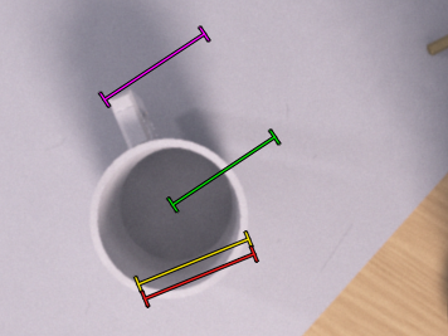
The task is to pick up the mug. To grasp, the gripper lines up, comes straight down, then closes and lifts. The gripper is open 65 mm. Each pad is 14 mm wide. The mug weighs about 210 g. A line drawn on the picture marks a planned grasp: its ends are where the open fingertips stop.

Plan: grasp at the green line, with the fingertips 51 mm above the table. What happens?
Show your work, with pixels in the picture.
Open fingertips: (172, 204) and (274, 137)
Way in: clear.
The fingers overlap it by 43 mm from their tips.
Width at the pads: 4 mm
Once gripped, the pads press on it head-on.
Weight: about 210 g
Center of mass: (169, 198), 34 mm horizontally from the middle of where it's gripped
The pads can hold that.
Answer: It's held firmly, and lifts cleanly.
